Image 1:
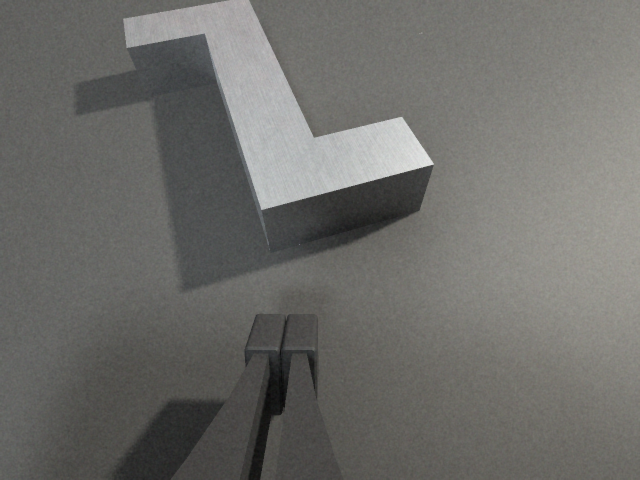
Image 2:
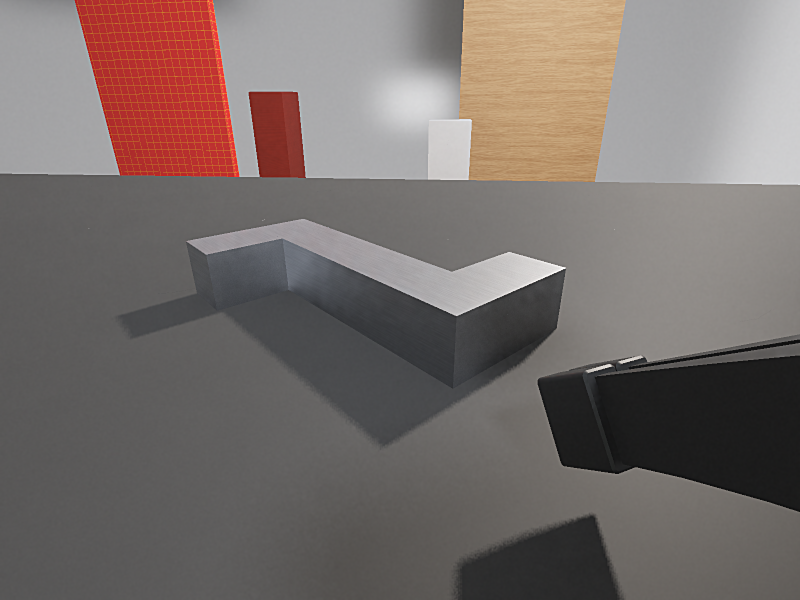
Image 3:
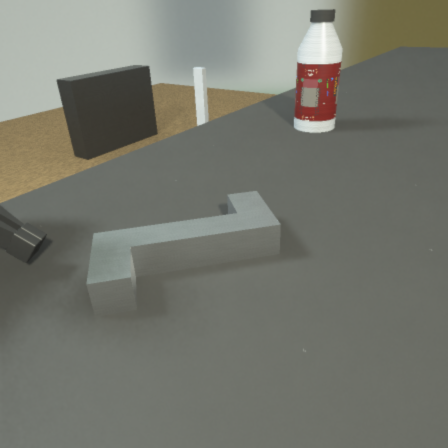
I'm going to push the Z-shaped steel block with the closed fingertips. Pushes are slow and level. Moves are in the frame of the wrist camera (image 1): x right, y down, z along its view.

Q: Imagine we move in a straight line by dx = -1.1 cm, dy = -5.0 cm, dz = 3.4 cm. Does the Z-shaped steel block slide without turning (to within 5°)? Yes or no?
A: Yes

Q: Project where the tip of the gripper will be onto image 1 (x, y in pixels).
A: [264, 173]

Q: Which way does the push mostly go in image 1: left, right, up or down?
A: up

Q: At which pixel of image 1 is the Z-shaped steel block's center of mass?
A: [257, 105]
